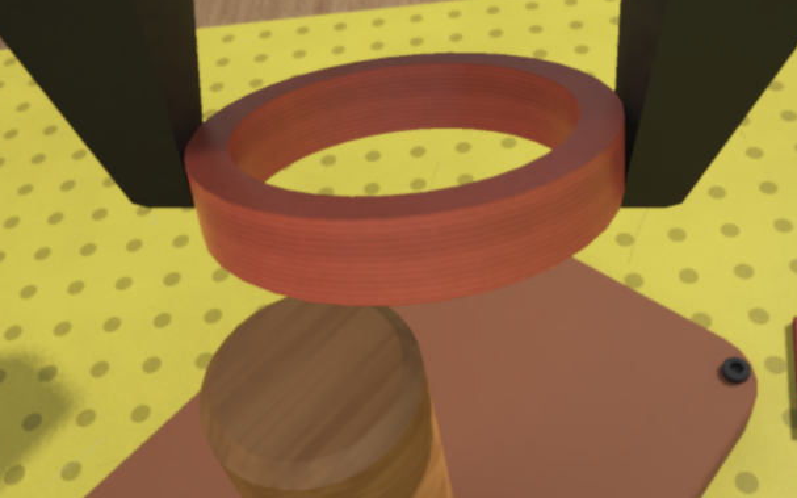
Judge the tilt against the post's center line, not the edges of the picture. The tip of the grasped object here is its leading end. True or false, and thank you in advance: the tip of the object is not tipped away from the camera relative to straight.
True

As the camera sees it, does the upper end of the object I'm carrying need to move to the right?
No

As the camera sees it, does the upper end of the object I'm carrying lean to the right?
Yes

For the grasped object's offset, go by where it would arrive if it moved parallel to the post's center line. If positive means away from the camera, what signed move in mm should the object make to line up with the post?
-2.4 mm

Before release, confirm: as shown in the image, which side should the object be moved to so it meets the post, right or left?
Left

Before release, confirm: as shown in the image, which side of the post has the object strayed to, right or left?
Right

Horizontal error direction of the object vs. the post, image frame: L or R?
R
